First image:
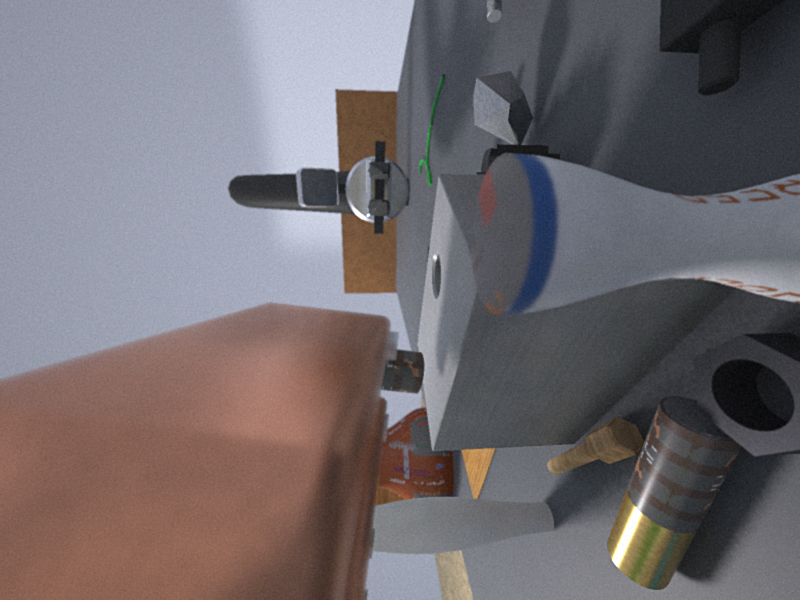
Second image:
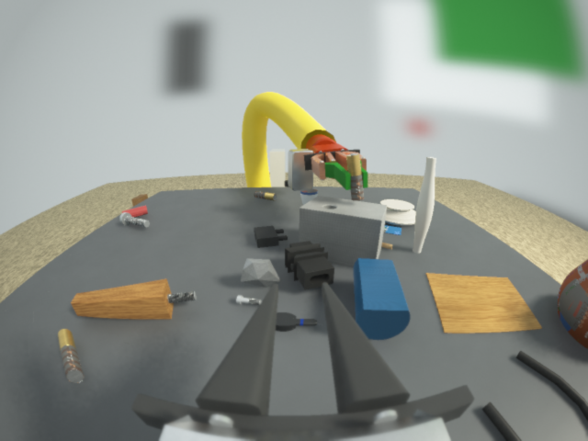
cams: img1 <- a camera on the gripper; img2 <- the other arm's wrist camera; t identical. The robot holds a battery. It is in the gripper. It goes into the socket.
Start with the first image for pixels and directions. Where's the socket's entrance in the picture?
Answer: (436, 275)

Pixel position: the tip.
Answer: (419, 372)

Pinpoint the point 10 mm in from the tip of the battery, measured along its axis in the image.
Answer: (391, 369)

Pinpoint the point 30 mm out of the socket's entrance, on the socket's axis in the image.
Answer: (348, 275)

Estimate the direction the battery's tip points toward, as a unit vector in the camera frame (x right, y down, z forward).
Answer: [0.98, 0.14, 0.14]

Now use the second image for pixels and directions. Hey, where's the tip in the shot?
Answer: (357, 199)

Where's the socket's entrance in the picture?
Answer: (329, 206)

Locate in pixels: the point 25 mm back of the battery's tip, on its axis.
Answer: (355, 177)

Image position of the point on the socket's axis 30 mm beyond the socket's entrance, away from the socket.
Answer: (331, 179)

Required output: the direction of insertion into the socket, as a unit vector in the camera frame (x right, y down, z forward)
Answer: [0.00, 0.93, 0.36]

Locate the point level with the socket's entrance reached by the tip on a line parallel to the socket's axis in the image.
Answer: (357, 204)

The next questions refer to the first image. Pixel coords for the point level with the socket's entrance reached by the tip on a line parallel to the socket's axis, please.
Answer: (436, 372)

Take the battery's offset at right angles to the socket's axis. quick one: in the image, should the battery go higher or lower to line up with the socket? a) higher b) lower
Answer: a

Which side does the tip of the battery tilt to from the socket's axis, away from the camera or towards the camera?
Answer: away

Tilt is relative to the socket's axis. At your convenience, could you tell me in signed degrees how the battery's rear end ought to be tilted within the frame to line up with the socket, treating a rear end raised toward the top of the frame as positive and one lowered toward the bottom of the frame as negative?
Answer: -8.8°

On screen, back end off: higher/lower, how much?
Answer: Higher, 8.8°

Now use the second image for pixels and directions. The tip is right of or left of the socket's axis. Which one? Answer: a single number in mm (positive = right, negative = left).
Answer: 30
